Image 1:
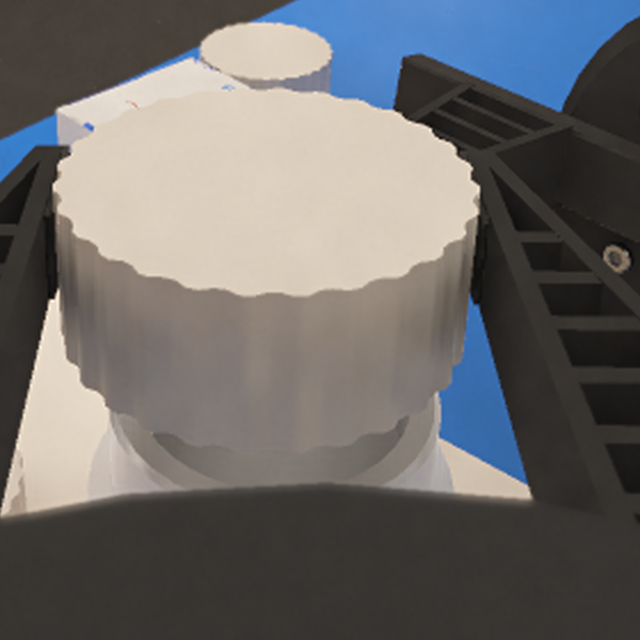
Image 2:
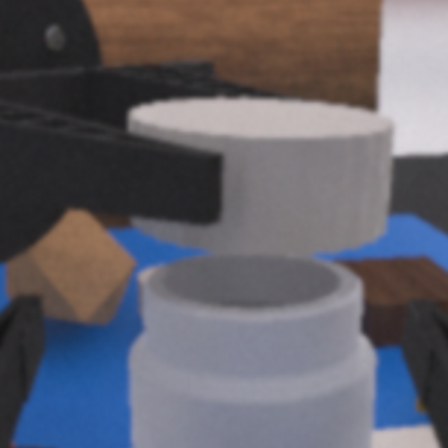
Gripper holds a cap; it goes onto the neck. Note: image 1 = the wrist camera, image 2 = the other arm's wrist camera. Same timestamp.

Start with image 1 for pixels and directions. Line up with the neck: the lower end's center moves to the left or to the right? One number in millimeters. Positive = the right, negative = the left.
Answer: 2
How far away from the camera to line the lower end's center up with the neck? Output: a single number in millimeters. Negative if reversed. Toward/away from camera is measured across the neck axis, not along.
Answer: 0
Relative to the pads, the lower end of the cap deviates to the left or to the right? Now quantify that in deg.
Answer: 0°
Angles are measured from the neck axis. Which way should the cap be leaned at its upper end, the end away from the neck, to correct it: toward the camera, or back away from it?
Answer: Toward the camera
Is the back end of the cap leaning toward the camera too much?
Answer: No
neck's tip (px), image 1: (274, 389)
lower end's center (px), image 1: (262, 317)
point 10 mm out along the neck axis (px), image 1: (278, 312)
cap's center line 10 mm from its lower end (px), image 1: (264, 232)
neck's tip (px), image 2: (251, 278)
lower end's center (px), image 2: (256, 218)
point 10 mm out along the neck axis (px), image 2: (251, 217)
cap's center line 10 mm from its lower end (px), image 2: (259, 155)
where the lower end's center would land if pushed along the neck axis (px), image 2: (256, 276)
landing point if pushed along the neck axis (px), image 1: (259, 390)
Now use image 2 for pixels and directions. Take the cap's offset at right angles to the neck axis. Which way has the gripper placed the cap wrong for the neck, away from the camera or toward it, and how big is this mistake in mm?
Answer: Away from the camera, 1 mm.
